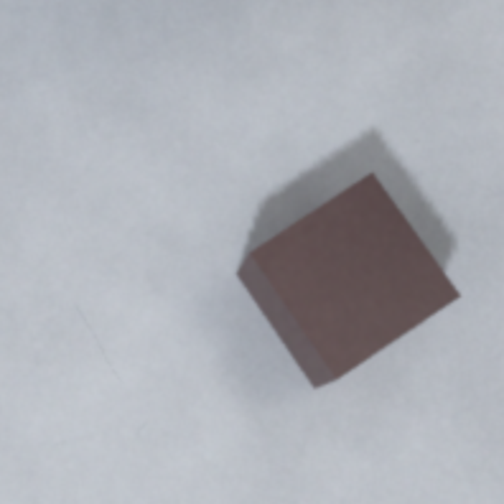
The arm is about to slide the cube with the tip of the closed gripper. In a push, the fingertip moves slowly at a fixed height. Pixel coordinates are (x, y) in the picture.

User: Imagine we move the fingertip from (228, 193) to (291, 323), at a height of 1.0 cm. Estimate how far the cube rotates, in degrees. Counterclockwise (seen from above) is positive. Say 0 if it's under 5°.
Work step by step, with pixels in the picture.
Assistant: In the picture, it goes mostly down.
The center of mass is at (342, 284). Projected to the push's height, it's at (337, 288).
The push's line passes left of the center of mass.
Pushing down, left of the center of mass, turns it counterclockwise.
Answer: 35
